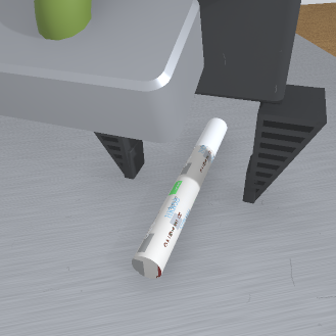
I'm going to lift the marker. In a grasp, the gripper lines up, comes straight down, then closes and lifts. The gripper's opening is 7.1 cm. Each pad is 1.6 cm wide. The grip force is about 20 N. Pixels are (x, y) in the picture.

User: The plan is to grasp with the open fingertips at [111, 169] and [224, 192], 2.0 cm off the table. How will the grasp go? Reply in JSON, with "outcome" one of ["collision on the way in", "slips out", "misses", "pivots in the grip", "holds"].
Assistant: {"outcome": "misses"}
